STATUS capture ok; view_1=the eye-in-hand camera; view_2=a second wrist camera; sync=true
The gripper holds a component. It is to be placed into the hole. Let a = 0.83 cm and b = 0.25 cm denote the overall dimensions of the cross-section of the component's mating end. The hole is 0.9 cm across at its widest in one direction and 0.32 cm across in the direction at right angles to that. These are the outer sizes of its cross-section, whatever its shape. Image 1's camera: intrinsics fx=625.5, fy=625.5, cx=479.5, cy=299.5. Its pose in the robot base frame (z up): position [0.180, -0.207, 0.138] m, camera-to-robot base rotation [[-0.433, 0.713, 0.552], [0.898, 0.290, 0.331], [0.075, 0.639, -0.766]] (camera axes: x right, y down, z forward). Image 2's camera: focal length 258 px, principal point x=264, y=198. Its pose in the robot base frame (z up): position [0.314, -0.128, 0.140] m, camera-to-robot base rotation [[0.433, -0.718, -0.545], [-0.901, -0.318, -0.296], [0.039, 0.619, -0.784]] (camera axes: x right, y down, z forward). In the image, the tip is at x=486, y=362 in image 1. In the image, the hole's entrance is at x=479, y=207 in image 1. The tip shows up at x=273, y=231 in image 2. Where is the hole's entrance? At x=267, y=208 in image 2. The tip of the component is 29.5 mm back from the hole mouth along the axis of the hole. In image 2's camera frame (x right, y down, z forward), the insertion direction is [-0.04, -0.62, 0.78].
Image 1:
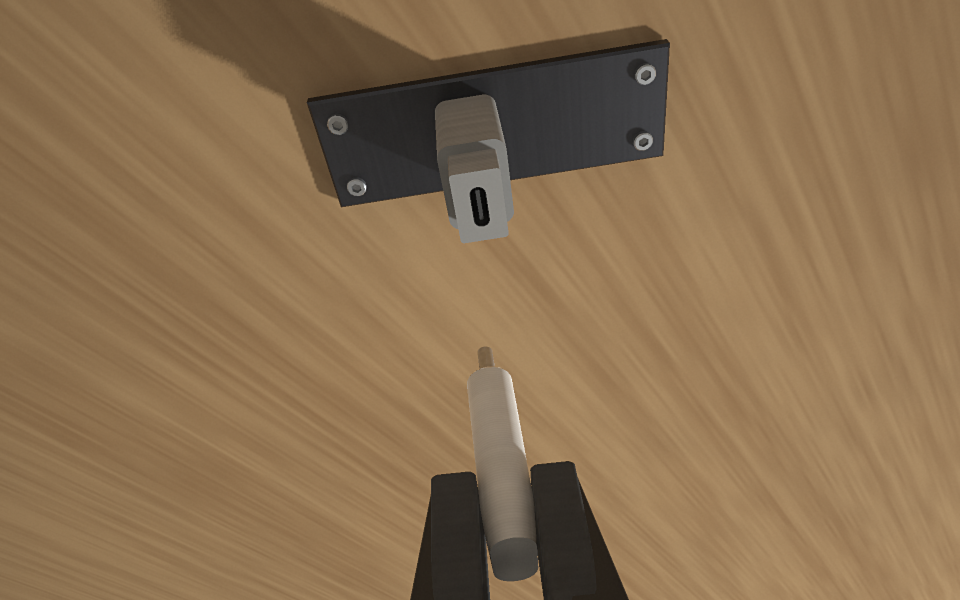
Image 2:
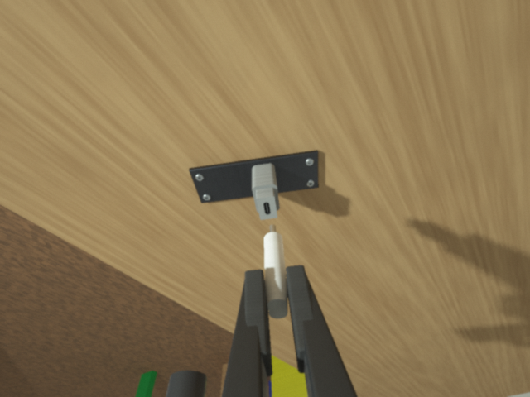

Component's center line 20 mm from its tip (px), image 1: x=500, y=462
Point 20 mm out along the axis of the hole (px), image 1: x=488, y=269
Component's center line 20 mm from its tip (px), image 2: x=275, y=270
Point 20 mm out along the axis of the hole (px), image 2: x=269, y=235
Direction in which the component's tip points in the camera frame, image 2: [-0.02, -0.61, 0.80]
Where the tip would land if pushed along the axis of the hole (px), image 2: x=269, y=189
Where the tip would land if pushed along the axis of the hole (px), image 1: x=474, y=260
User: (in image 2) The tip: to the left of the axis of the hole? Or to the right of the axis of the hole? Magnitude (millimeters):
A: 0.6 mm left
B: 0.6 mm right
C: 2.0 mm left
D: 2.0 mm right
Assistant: D
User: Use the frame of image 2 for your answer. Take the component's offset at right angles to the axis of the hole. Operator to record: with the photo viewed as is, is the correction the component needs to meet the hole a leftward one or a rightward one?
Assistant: Leftward
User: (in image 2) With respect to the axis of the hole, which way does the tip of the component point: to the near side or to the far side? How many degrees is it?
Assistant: 1.1° to the far side
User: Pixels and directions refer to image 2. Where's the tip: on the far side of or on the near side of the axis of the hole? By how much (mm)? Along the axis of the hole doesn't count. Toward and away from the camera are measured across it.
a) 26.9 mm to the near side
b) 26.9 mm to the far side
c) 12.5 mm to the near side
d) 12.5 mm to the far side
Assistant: c
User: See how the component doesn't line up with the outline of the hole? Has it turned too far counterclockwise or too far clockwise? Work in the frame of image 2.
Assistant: clockwise
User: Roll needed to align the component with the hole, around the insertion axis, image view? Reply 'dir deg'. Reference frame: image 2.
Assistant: ccw 2.6
